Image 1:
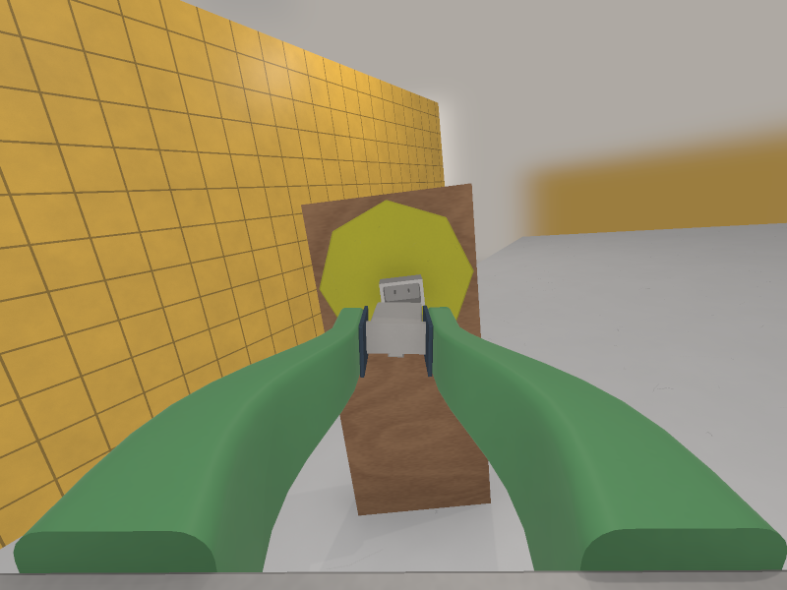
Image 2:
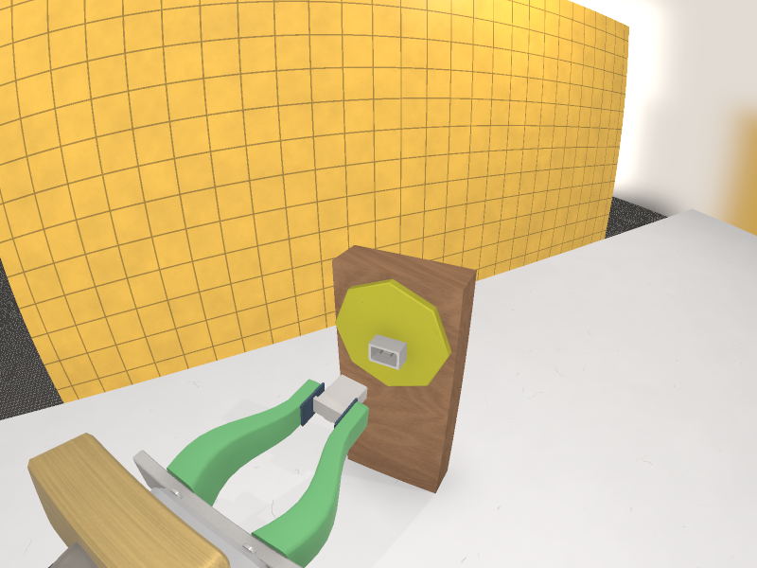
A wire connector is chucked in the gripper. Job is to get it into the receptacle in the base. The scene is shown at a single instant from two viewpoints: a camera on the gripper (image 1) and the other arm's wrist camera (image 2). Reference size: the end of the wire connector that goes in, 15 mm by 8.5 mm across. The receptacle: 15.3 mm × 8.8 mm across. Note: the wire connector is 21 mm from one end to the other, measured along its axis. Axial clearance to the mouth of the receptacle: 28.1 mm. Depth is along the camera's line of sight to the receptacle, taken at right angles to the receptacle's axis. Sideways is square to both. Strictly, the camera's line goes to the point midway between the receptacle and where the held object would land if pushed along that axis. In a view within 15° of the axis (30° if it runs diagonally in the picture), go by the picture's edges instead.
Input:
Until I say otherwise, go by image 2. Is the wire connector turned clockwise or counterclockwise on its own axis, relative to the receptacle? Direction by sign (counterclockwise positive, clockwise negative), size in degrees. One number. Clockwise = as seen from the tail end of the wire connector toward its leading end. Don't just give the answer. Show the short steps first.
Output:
Across its leading end, its midline runs from (341, 379) to (367, 393)
Matched to the receptacle, that would run from (341, 380) to (367, 391)
So it's rolled about 6° clockwise
=> -6

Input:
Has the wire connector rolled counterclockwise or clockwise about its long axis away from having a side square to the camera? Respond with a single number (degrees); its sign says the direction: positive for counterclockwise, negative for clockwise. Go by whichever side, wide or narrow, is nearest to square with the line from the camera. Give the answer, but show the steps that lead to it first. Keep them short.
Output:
Across its leading end, its midline runs from (341, 379) to (367, 393)
Square to the camera, that would run from (342, 375) to (365, 397)
So it's rolled about 27° counterclockwise
=> +27

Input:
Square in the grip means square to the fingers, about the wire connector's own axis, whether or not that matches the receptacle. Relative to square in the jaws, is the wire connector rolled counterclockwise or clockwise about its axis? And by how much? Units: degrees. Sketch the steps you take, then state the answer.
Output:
Across its leading end, its midline runs from (341, 379) to (367, 393)
Square in the fingers, that would run from (341, 379) to (367, 393)
So it's rolled about 0°
=> 0 deg

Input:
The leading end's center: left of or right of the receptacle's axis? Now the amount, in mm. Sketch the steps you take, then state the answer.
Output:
Leading end at (354, 386), receptacle at (383, 356)
Gap along the axis ≈ 28.1 mm
Pushed straight in, it lands at (381, 354)
Its miss has a component of 3.3 px left
Scale that way ≈ 1.89 px/mm
Offset = 3.3 / 1.89 = 1.7 mm
=> 1.7 mm left
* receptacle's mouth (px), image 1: (402, 295)
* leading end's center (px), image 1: (399, 314)
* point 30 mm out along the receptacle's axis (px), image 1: (404, 318)
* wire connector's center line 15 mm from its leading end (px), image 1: (396, 330)
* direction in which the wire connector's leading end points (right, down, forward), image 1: [0.06, -0.27, 0.96]
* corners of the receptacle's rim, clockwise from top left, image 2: (370, 346), (396, 354), (396, 367), (371, 359)
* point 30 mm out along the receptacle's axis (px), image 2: (354, 391)
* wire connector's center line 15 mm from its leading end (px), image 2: (335, 404)
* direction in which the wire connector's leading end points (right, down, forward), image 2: [0.52, -0.41, 0.75]
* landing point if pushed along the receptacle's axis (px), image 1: (398, 293)
